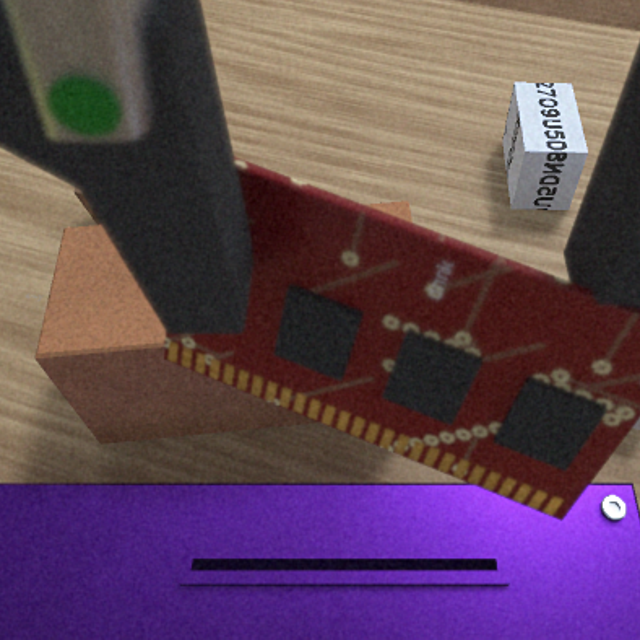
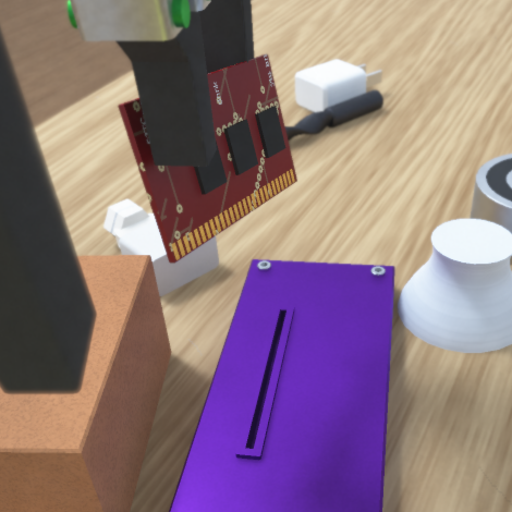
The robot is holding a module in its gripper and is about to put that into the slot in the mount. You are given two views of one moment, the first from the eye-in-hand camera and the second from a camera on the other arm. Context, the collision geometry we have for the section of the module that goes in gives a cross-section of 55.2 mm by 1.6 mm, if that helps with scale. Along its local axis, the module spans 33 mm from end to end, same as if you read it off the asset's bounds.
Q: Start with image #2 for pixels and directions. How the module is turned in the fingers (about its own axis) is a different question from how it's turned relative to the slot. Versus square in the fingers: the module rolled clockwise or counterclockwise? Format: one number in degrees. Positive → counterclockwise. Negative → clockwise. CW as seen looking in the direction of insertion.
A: -17
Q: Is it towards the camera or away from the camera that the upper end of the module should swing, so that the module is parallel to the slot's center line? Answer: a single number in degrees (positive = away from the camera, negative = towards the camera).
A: -16
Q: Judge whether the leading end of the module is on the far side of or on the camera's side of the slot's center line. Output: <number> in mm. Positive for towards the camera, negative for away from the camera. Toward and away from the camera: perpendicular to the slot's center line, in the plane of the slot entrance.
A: -4.1
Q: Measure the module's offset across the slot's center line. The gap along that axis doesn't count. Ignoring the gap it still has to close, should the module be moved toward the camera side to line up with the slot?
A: Yes
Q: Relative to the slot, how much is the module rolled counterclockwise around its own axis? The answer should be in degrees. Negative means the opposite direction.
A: -19
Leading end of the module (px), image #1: (358, 433)
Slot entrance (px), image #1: (344, 564)
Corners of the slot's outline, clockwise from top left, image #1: (194, 558), (494, 558), (496, 571), (192, 571)
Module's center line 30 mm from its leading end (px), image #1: (421, 257)
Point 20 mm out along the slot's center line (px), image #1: (340, 531)
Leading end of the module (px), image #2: (241, 217)
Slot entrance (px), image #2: (268, 371)
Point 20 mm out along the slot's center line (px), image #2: (263, 317)
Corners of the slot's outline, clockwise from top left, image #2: (280, 310), (286, 310), (253, 447), (245, 447)
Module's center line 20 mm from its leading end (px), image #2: (218, 134)
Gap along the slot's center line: 48.4 mm
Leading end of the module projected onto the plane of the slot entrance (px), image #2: (256, 362)
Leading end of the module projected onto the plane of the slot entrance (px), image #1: (362, 542)
